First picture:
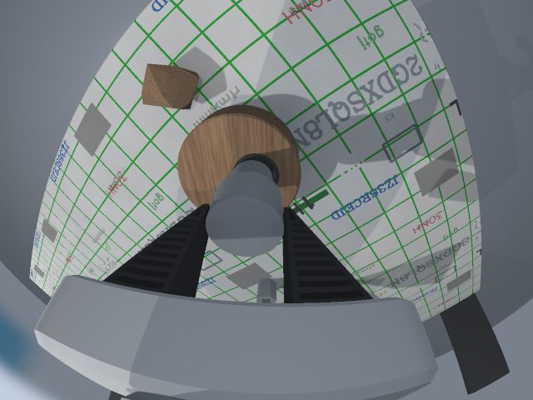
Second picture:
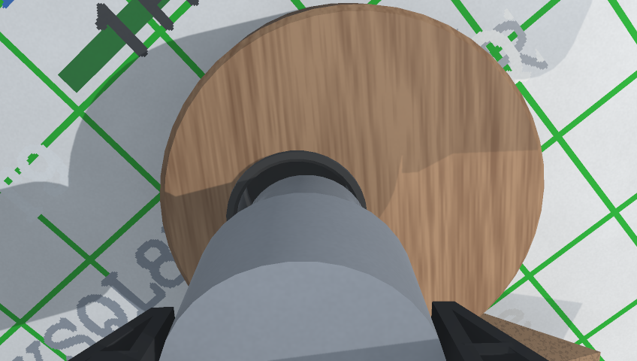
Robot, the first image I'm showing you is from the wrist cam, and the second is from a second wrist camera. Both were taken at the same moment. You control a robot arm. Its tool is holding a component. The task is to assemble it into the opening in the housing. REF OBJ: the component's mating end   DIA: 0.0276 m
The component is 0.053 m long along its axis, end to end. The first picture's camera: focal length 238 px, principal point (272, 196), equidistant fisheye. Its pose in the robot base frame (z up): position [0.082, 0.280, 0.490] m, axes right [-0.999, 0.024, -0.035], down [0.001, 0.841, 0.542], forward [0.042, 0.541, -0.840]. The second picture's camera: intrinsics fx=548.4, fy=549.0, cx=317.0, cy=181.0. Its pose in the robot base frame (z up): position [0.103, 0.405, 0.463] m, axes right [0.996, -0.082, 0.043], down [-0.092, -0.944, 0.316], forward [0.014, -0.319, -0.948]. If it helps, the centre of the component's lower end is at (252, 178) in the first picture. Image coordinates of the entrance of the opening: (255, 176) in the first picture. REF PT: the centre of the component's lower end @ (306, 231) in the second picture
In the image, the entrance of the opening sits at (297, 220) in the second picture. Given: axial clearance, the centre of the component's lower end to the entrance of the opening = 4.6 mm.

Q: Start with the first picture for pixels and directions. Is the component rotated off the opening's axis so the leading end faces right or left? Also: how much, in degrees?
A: Left, 2 degrees

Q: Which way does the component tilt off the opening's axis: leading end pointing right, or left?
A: Left

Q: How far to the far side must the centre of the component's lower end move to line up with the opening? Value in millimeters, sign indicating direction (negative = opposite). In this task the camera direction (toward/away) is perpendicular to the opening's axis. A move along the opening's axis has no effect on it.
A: 0.5

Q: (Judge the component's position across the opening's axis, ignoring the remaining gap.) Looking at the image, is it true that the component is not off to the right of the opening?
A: Yes

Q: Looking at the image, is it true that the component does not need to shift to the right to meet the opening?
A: No
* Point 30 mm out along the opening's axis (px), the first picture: (250, 200)
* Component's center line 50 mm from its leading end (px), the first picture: (244, 226)
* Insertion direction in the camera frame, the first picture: [0.03, -0.54, 0.84]
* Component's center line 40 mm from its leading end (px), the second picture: (304, 336)
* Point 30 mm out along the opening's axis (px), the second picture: (298, 284)
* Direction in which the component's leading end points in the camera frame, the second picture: [-0.01, -0.32, 0.95]
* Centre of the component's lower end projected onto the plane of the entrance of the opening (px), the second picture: (305, 223)
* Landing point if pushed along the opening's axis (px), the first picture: (252, 174)

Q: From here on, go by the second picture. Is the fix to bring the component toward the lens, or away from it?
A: Toward the lens, 0.9 mm.
